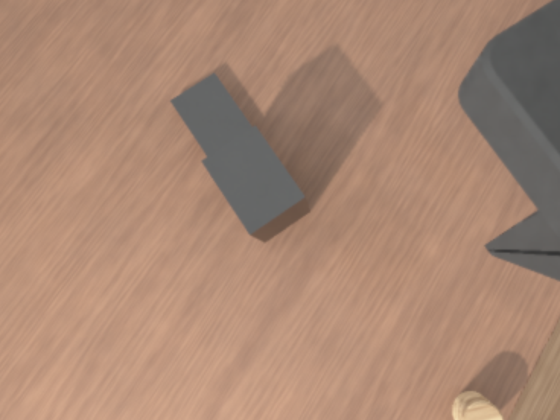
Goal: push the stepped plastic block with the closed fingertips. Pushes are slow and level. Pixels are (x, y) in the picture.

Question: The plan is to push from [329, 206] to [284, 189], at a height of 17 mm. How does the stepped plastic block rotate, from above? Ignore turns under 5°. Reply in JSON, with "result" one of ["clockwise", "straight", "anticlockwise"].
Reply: {"result": "clockwise"}
